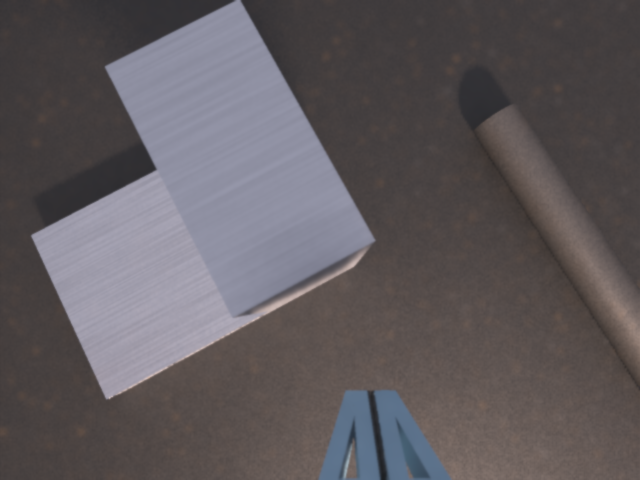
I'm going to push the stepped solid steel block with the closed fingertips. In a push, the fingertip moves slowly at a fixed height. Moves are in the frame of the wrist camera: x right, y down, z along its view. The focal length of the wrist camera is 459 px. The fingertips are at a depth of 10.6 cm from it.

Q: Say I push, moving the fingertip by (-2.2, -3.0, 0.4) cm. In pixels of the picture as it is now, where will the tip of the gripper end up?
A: (275, 266)

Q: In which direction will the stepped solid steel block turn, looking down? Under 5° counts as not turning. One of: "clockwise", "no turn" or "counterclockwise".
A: no turn

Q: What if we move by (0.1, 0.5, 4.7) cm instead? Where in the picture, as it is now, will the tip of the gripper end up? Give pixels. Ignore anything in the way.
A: (358, 363)

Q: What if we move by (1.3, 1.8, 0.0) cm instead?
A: (428, 478)

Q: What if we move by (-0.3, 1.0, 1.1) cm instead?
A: (355, 421)
